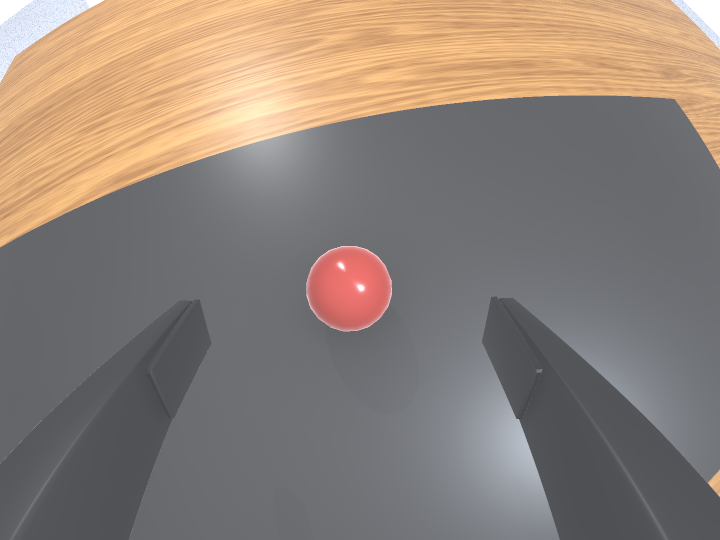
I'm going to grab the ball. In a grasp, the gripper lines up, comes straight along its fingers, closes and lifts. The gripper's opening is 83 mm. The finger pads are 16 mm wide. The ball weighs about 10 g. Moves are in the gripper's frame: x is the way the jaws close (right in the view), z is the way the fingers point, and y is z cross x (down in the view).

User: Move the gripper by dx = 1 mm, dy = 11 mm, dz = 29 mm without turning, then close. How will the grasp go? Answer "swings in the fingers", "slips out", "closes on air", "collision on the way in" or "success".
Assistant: success

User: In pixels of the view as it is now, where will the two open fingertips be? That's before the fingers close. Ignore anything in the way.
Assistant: (240, 304) and (459, 302)

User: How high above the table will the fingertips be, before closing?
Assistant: 16 mm

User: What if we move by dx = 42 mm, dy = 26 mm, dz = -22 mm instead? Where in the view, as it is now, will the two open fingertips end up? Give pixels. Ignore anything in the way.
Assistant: (348, 443) and (600, 413)

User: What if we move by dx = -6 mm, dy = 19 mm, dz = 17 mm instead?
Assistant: (219, 338) and (446, 337)
